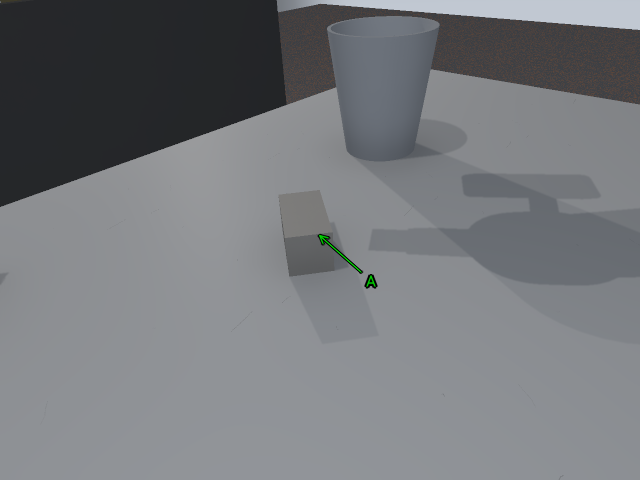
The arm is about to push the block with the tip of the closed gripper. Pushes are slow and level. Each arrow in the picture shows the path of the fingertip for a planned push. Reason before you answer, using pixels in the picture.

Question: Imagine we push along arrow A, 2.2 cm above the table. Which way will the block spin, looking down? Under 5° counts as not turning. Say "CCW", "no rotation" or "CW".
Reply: Center of mass: (305, 231)
Path: (361, 272) to (319, 235)
Looking along the push, its line passes 0.1 cm left of the center of mass.
That leaves almost no lever to turn it.
Answer: no rotation
